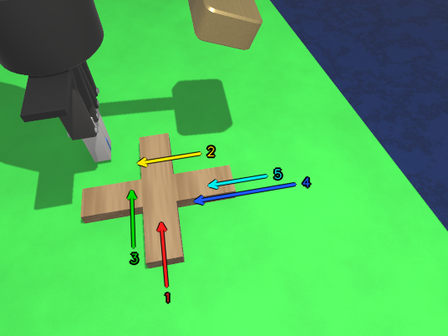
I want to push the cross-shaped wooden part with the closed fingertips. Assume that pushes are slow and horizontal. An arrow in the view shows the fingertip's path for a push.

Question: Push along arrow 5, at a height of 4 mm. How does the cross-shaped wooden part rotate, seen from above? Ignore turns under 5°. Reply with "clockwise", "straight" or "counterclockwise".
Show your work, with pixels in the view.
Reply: The push goes from (266, 176) to (209, 185).
In the view, it goes mostly left.
The center of mass is at (159, 193).
The push's line passes through the center of mass.
Pushing left, through the center of mass, slides it with almost no turn.
Answer: straight
